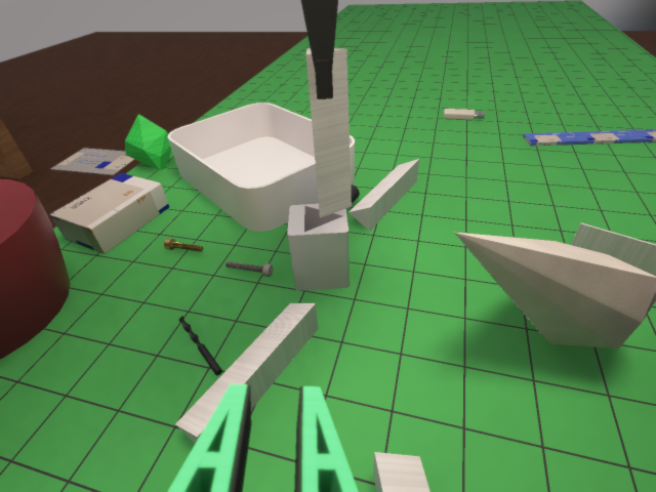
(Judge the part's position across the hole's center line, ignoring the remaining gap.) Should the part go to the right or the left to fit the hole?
It should go to the left.
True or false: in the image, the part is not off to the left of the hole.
True
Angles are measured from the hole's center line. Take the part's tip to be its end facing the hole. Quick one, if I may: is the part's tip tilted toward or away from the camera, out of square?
Toward
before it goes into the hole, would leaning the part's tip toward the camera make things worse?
yes
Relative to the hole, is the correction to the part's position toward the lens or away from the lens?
Toward the lens
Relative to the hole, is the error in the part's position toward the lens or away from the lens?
Away from the lens
